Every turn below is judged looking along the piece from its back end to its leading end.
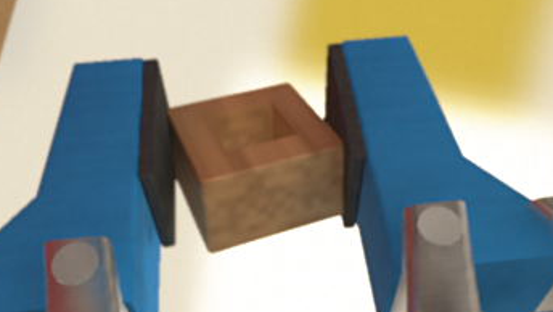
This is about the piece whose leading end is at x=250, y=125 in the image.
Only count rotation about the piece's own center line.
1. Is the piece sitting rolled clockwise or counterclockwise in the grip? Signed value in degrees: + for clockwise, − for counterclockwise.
17

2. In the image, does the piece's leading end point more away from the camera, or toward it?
Toward
